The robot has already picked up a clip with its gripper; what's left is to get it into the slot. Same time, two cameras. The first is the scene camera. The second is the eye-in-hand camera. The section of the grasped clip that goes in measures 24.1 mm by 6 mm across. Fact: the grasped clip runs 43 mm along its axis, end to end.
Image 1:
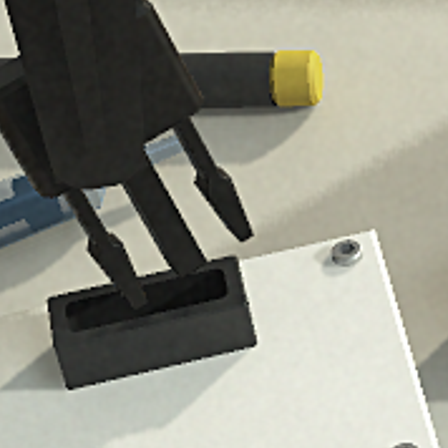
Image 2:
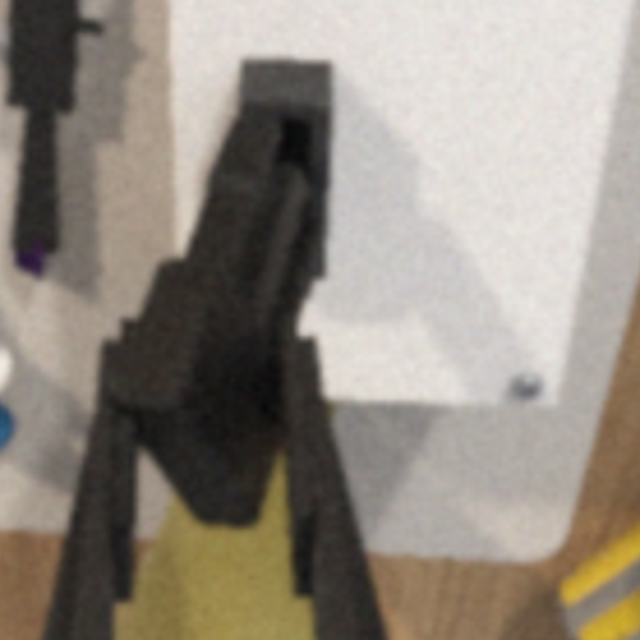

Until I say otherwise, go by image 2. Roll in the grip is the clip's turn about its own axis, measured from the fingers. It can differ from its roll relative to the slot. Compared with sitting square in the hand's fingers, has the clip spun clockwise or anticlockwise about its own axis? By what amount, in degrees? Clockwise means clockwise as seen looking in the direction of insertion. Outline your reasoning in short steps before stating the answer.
Across its tip, its midline runs from [260, 174] to [304, 173]
Square in the fingers, that would run from [258, 169] to [305, 179]
So it's rolled about 21° anticlockwise
Answer: Anticlockwise, 21°

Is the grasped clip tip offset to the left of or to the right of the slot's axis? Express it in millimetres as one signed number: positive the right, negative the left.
-0.3

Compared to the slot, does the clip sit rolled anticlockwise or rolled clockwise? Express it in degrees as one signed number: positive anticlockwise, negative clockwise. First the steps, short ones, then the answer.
Across its tip, its midline runs from [260, 174] to [304, 173]
Matched to the slot, that would run from [258, 169] to [305, 178]
So it's rolled about 18° anticlockwise
Answer: 18

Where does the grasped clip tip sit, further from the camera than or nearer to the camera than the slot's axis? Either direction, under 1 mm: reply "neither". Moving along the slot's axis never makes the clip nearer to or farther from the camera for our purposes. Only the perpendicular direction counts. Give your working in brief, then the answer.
Image 2: tip at [282, 174], slot at [283, 196]
Image 1: tip at [188, 265], slot at [146, 300]
Let g be the gap along the axis, d the offset away from image 2's camera, and s the offset to the right in image 2
s ≈ -0.3 mm
In image 2 it looks -2.7 mm out along the axis: 0.63 g + 0.78 d = -2.7
In image 1 it looks 7.6 mm across the axis (right is positive): -1.0 d - 0.07 s = 7.6
Solving: g = 5.1 mm, d = -7.6 mm
Answer: Nearer

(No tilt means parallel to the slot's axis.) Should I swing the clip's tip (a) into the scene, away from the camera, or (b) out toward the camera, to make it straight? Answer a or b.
a

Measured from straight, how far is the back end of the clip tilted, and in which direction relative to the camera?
14°, away from the camera

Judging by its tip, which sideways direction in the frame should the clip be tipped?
Left

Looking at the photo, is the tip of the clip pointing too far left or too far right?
It's pointing too far right.
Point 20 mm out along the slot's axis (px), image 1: [121, 207]
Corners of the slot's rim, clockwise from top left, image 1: [63, 303], [222, 266], [229, 296], [68, 334]
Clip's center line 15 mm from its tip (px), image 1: [145, 190]
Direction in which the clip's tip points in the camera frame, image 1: [0.32, 0.78, 0.54]
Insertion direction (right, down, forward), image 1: [0.03, 0.73, 0.68]
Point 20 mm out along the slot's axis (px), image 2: [279, 299]
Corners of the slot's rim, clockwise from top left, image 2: [256, 117], [313, 118], [307, 268], [255, 267]
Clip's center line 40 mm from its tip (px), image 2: [192, 448]
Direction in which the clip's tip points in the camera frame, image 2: [0.28, -0.79, 0.54]
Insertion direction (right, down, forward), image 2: [0.07, -0.66, 0.75]
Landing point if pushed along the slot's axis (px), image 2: [283, 150]
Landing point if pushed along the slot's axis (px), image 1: [194, 288]

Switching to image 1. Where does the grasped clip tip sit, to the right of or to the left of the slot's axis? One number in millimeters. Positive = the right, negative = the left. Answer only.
7.6

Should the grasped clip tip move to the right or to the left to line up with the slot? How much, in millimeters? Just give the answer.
Left, 7.6 mm
